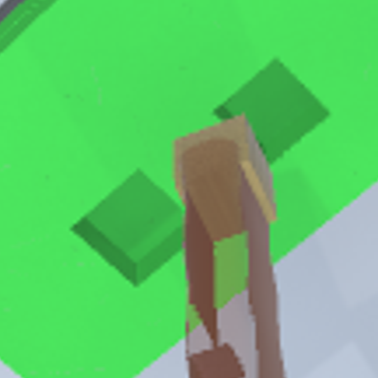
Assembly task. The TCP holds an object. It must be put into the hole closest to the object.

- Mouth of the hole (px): [272, 113]
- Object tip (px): [222, 154]
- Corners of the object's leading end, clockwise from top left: [175, 138], [243, 114], [269, 170], [203, 193]
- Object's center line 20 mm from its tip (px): [229, 254]
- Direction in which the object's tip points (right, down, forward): [0.02, -0.60, 0.80]
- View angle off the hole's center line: 24°
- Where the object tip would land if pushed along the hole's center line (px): [218, 127]
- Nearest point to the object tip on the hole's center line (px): [278, 141]
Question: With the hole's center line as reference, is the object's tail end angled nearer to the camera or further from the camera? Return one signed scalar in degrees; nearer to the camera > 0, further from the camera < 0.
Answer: -8
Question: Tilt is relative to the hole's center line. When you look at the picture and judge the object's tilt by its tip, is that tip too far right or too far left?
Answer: The tip is too far right.
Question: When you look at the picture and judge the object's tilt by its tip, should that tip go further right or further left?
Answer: The tip should go further left.
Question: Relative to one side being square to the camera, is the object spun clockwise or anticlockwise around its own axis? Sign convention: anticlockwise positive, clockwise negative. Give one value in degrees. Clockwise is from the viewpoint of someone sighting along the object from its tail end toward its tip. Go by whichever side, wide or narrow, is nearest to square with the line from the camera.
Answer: 18
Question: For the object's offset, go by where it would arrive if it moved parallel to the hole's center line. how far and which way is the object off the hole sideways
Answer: 6.9 mm left
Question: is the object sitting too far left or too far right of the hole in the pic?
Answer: too far left
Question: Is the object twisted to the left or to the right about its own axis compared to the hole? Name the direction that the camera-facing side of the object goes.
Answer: Right
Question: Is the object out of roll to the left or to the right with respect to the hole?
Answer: Right
